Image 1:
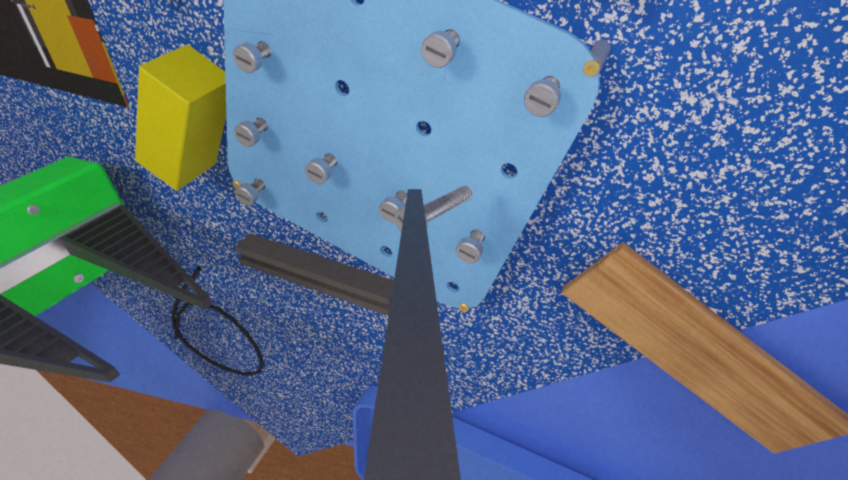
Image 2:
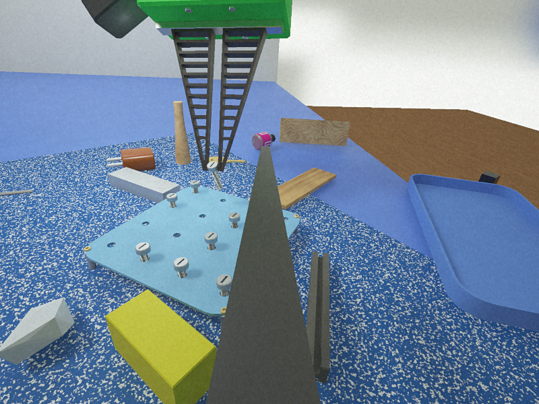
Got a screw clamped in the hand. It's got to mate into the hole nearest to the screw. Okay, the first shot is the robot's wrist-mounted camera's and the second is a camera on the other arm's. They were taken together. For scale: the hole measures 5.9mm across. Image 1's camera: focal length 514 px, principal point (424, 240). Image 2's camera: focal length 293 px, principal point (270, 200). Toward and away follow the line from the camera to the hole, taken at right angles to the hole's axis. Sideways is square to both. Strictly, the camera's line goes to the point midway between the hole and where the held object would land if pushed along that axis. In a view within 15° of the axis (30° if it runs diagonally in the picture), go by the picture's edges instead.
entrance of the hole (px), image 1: (508, 170)
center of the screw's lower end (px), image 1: (466, 192)
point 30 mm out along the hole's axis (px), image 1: (479, 221)
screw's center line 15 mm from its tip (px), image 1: (435, 208)
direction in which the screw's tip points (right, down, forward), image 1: [0.68, -0.38, 0.63]
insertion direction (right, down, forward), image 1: [0.41, -0.59, 0.70]
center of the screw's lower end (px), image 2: (220, 188)
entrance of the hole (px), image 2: (223, 200)
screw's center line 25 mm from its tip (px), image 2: (213, 167)
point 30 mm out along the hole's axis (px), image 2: (222, 171)
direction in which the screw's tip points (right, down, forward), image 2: [0.12, 0.68, 0.72]
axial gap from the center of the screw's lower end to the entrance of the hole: 17 mm
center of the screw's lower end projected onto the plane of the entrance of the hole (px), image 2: (220, 204)
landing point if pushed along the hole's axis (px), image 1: (484, 165)

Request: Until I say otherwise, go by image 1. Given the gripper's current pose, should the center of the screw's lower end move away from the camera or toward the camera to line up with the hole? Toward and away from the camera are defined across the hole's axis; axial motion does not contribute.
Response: toward

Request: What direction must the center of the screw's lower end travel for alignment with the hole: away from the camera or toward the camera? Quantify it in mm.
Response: toward, 3 mm

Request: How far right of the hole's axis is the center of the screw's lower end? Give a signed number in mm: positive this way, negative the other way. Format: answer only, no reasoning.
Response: -8

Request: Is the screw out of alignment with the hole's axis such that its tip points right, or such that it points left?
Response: right

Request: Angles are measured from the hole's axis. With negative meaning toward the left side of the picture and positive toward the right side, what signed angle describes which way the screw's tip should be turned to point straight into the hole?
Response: -20°
